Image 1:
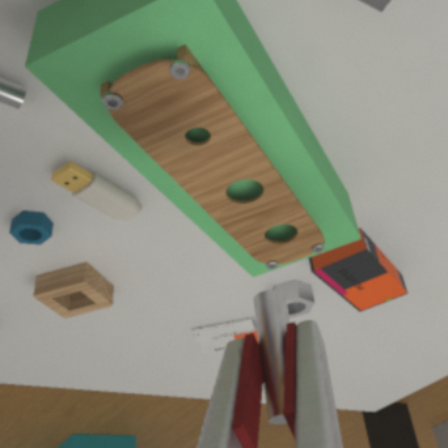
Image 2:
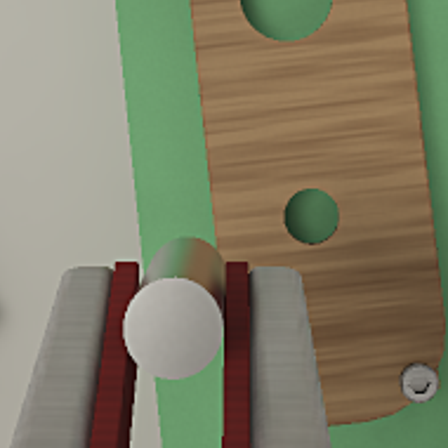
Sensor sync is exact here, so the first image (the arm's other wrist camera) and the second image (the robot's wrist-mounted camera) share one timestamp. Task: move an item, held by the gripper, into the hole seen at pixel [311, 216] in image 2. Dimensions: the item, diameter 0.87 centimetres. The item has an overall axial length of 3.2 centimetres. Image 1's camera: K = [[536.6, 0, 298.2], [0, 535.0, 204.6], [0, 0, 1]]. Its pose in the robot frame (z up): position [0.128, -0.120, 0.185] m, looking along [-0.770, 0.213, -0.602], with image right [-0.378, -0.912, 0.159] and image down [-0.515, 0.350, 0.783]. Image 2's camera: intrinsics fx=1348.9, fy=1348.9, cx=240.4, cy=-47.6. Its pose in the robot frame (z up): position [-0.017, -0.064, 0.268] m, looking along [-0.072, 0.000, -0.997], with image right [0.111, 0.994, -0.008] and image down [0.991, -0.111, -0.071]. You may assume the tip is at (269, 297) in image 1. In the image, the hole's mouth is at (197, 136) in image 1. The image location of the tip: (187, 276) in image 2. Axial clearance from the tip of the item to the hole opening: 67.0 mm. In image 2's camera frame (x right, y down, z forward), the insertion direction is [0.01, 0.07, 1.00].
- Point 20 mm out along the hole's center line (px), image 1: (200, 180)
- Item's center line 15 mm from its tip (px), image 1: (277, 350)
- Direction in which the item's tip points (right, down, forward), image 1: [-0.16, -0.80, 0.58]
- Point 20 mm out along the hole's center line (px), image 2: (317, 233)
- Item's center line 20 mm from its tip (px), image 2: (179, 306)
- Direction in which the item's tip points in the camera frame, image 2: [0.00, 0.10, 1.00]
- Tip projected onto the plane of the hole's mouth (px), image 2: (207, 206)
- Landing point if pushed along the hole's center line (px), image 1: (244, 124)
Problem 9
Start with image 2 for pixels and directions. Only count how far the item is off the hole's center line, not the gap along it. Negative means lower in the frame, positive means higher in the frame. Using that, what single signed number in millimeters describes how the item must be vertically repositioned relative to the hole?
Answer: -2 mm
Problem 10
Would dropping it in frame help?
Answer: Yes
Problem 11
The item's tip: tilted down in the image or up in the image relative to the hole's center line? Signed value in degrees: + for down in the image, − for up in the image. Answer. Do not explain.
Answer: 1.4
